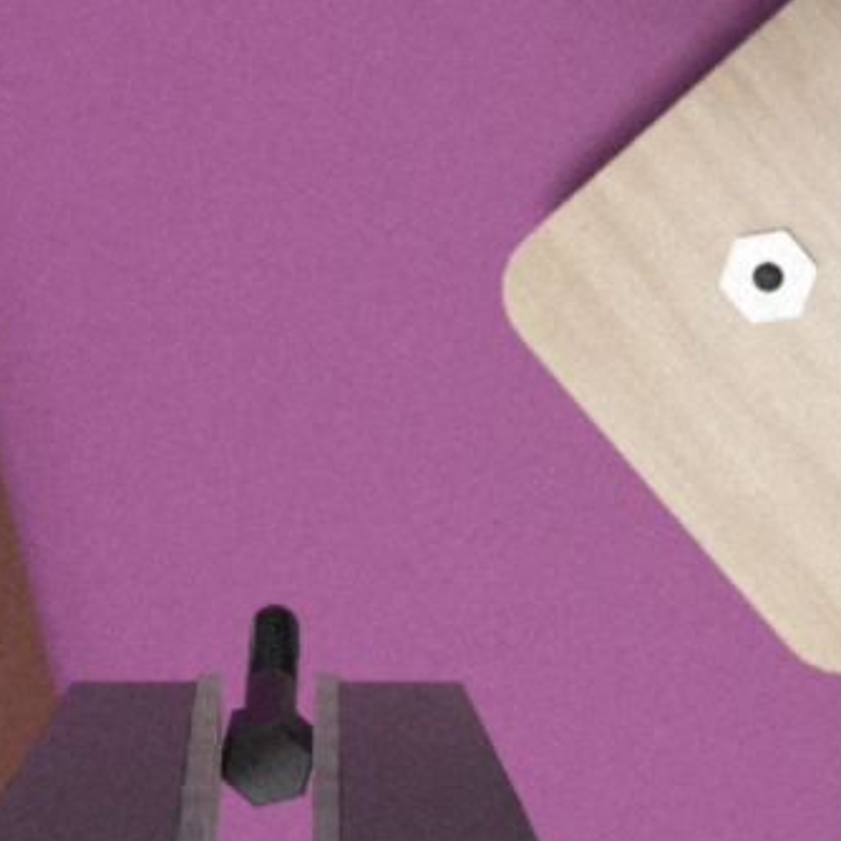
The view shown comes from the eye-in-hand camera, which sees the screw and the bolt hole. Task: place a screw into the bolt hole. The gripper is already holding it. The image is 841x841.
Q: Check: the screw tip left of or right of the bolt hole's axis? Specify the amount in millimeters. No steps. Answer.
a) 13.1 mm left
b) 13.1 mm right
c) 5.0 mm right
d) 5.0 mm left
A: a
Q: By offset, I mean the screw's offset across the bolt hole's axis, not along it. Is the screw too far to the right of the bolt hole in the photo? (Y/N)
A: N
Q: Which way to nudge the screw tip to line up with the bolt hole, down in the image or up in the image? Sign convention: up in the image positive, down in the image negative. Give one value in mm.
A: -1.0
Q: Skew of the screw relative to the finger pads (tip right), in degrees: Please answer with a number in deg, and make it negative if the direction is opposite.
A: 0
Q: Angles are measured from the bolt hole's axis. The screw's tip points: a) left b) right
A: a
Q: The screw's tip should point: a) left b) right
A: b
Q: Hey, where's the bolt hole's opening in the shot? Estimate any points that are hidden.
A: (768, 277)
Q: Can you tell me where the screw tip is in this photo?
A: (274, 626)
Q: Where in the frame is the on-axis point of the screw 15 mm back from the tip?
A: (268, 744)
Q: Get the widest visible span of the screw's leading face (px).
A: 51 px
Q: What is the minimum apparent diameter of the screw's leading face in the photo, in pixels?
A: 46 px
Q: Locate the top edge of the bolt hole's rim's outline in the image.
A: (769, 259)
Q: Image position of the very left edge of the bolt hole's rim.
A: (750, 275)
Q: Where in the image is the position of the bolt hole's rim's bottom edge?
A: (766, 294)
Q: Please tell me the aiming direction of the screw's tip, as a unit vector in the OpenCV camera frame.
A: [-0.02, -0.44, 0.90]
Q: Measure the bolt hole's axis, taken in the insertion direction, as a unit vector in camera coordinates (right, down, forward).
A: [0.33, -0.41, 0.85]
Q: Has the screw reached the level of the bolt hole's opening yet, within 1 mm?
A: no
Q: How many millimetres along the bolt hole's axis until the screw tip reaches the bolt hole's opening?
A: 88.9 mm
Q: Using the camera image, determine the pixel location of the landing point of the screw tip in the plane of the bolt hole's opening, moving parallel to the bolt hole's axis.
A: (627, 254)
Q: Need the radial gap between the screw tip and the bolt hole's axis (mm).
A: 13.2 mm
